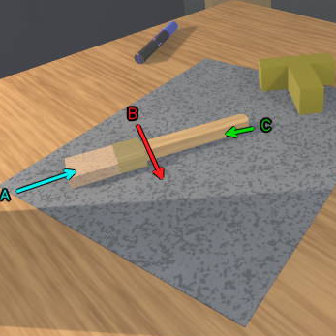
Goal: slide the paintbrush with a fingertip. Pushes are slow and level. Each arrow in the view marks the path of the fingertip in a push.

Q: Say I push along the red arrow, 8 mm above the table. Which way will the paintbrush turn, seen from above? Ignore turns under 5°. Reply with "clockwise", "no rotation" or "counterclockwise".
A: counterclockwise
